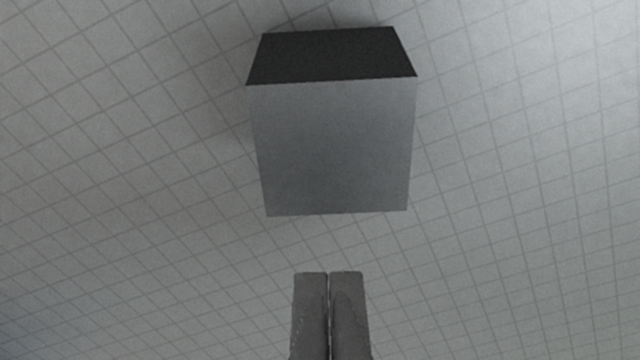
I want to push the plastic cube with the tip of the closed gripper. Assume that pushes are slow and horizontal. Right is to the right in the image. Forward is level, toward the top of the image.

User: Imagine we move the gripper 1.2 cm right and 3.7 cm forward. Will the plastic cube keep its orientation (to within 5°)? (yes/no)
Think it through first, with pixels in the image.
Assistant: The push goes from (328, 287) to (383, 182).
In the image, it goes mostly up.
The center of mass is at (331, 118). Projected to the push's height, it's at (333, 139).
The push's line passes right of the center of mass.
Pushing up, right of the center of mass, turns it counterclockwise.
Answer: no

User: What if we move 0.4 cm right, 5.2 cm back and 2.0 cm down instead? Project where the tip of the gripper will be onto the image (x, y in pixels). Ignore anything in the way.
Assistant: (337, 336)
